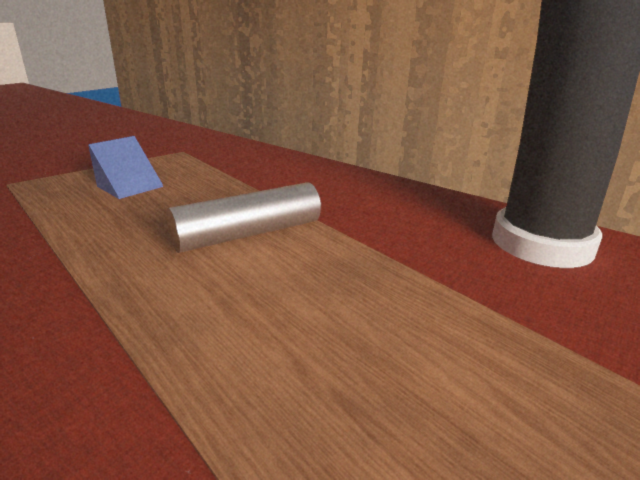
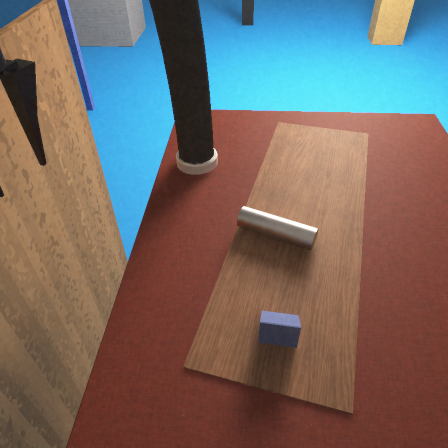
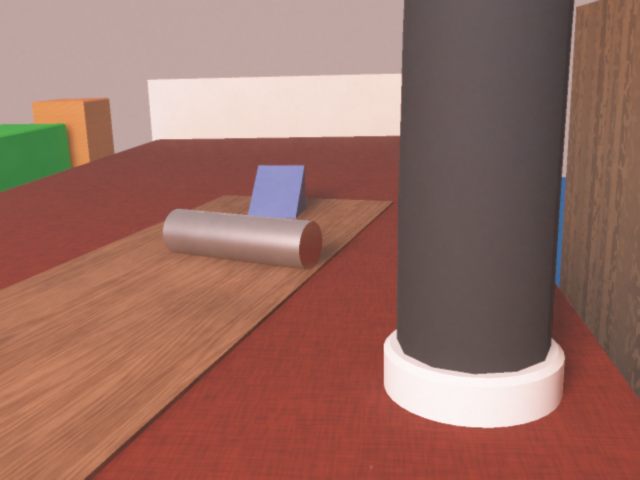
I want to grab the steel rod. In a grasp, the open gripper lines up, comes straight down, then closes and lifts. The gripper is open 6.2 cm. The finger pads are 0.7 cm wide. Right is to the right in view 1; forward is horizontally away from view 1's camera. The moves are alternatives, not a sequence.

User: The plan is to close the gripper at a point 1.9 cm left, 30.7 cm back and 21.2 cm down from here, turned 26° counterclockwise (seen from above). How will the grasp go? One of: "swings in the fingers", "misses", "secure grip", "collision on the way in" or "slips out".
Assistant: swings in the fingers

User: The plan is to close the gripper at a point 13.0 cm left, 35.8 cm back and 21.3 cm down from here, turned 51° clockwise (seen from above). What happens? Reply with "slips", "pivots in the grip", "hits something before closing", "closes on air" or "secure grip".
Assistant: slips
